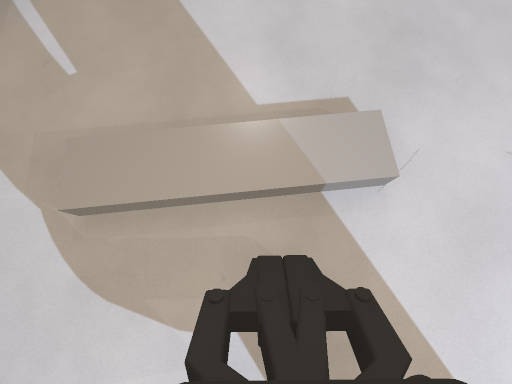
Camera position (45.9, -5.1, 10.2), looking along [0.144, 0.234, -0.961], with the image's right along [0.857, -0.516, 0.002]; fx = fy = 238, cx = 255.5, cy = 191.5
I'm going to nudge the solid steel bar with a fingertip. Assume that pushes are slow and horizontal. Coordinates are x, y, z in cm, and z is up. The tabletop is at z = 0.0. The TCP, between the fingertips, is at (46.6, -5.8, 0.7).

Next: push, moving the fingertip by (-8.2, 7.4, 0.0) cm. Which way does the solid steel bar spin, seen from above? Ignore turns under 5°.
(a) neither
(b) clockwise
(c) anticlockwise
a
